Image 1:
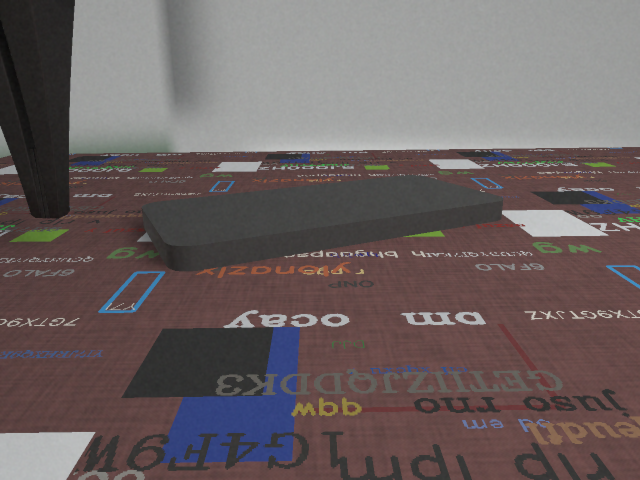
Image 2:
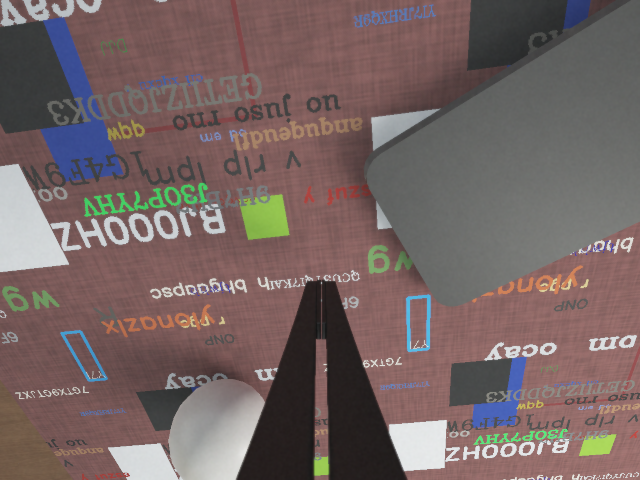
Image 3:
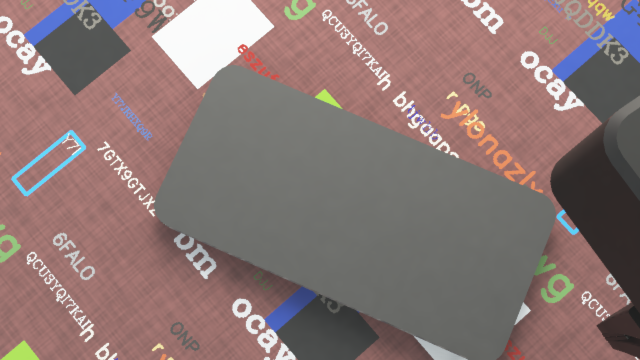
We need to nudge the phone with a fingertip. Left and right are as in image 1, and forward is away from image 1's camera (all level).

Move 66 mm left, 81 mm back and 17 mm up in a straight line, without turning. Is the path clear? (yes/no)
no
